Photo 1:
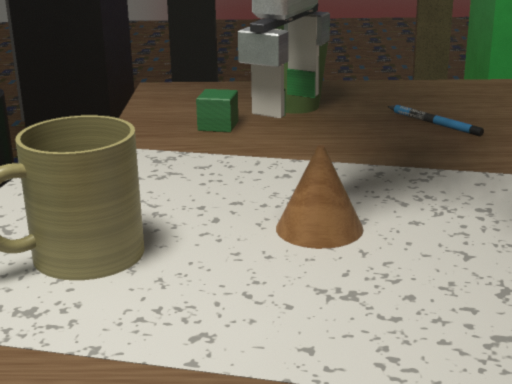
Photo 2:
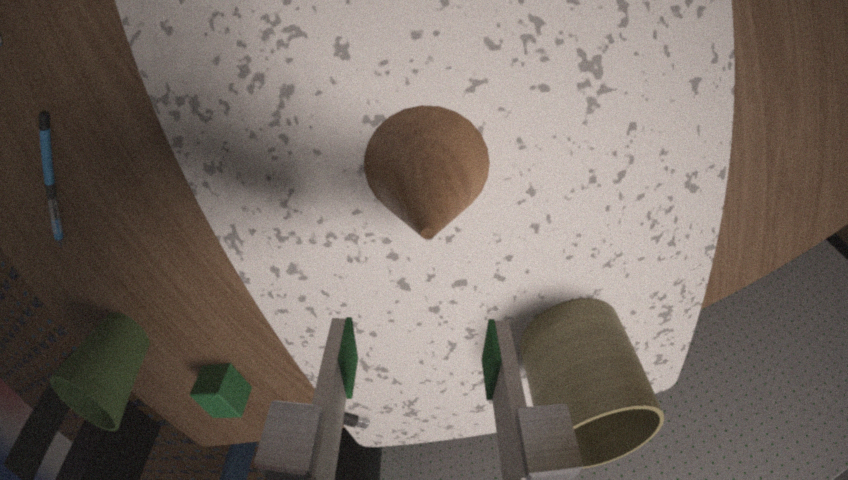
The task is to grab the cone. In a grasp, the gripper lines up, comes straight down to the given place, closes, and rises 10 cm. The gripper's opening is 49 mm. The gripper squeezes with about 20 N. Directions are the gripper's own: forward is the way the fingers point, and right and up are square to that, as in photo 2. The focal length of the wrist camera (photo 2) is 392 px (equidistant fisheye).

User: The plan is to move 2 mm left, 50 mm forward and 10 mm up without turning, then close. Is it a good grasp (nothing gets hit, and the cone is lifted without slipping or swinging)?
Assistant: No.

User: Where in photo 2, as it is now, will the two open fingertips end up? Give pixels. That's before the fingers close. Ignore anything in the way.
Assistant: (363, 242) and (469, 243)

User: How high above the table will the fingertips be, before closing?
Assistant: 45 mm

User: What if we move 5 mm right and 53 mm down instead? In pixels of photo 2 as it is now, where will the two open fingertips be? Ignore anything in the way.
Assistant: (378, 411) and (481, 412)

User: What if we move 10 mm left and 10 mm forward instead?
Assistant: (333, 319) and (456, 322)

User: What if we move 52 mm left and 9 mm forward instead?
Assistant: (239, 314) and (351, 320)

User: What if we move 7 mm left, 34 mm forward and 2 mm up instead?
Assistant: (350, 278) and (461, 280)
